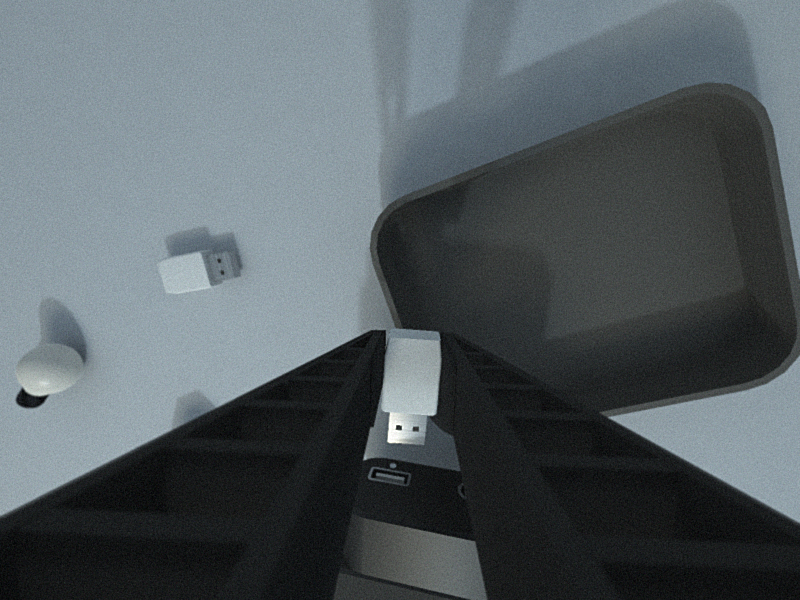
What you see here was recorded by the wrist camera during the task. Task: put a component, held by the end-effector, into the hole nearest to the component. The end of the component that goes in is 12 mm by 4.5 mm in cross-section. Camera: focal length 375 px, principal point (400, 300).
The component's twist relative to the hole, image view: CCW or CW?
CCW
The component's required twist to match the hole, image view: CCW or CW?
CW
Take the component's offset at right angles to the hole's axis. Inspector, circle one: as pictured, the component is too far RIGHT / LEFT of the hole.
Right
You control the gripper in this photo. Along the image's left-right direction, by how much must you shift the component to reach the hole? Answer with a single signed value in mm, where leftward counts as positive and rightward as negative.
+5 mm
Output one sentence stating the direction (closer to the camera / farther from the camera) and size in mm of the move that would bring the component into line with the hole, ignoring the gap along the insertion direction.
Move it 1 mm farther from the camera.
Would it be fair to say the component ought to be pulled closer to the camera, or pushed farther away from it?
pushed
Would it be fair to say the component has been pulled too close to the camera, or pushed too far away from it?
pulled
